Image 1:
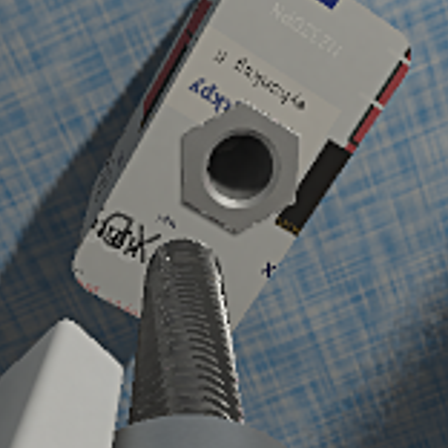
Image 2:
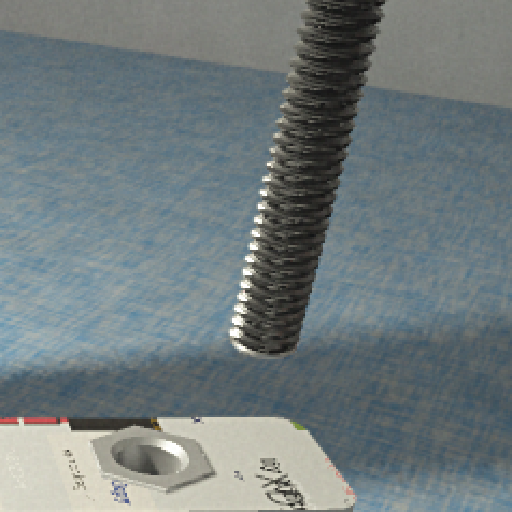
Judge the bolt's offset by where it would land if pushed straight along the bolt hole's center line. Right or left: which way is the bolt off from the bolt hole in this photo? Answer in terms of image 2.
It's off to the right.
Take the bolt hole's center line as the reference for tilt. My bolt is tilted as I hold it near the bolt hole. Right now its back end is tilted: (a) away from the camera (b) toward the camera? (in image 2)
b
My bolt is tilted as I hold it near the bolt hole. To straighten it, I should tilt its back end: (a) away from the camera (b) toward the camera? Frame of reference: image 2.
a
